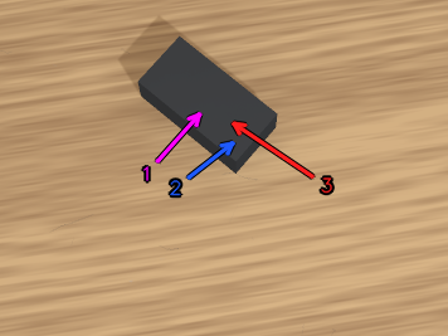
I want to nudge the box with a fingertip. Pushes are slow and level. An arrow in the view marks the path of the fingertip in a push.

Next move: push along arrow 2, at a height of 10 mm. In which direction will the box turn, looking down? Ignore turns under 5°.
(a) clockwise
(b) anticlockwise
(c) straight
b
